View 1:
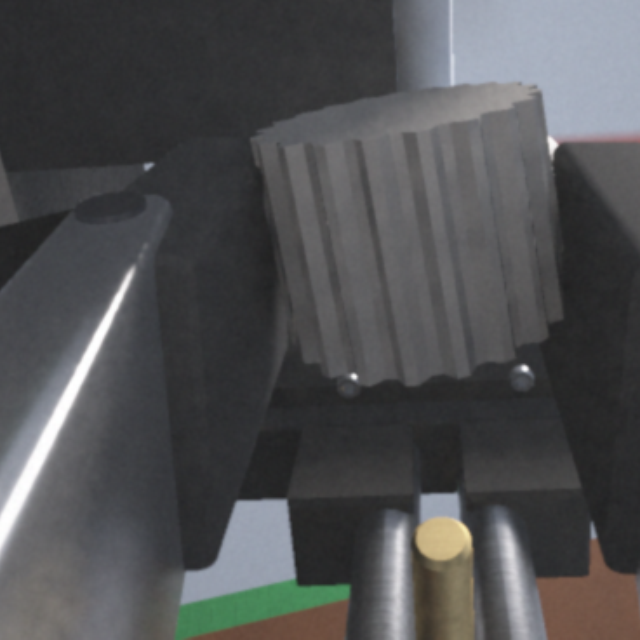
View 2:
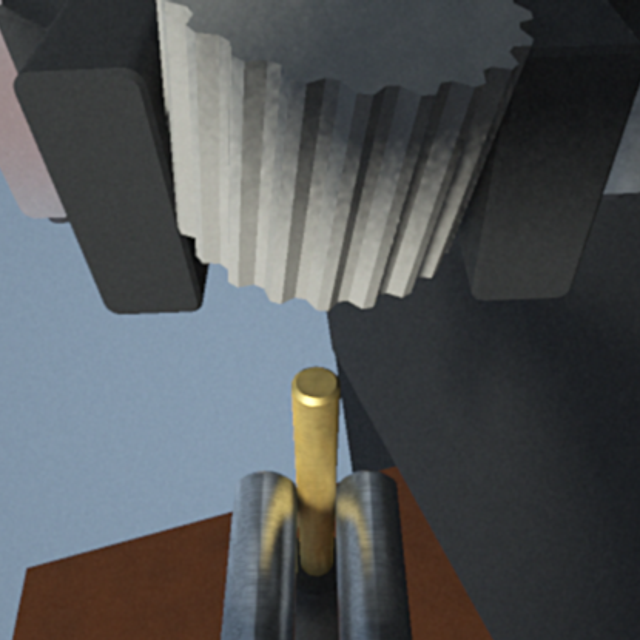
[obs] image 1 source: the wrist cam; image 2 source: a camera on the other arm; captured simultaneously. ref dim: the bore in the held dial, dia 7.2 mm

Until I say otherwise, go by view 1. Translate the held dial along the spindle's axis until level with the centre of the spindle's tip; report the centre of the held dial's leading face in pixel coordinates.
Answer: (439, 538)

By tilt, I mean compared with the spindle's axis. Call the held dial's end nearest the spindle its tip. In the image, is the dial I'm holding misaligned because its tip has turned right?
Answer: Yes

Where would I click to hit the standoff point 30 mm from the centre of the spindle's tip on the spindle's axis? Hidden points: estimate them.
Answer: (431, 294)

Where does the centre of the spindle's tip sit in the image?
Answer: (440, 537)

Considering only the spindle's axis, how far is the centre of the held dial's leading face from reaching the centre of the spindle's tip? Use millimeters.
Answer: 29 mm

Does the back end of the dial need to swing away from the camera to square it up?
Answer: No

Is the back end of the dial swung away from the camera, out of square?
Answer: Yes

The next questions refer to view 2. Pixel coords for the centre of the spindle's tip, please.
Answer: (316, 382)

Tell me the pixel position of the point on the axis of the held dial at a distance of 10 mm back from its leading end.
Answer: (330, 114)

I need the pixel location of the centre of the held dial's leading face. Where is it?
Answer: (316, 204)

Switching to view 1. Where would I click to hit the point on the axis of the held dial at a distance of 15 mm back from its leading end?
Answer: (405, 164)

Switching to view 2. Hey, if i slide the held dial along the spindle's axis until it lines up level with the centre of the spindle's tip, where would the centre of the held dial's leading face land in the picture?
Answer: (317, 382)

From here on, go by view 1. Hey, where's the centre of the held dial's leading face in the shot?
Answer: (430, 304)
